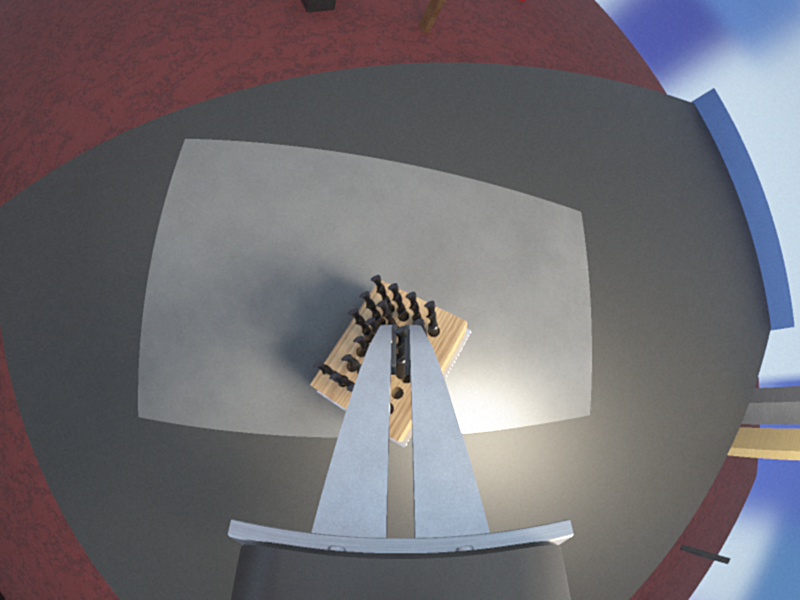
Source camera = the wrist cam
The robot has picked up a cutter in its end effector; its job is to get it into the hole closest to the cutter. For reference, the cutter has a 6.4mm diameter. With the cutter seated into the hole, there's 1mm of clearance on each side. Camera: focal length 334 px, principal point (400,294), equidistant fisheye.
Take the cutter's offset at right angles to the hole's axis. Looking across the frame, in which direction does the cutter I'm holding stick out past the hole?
To the left.
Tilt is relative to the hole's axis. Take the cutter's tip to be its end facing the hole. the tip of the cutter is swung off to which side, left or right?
left
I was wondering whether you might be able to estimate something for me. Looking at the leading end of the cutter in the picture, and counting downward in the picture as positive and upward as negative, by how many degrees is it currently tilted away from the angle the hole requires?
+8°
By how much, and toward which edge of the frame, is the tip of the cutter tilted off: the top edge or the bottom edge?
8° toward the bottom edge
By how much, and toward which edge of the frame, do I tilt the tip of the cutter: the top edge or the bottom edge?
8° toward the top edge
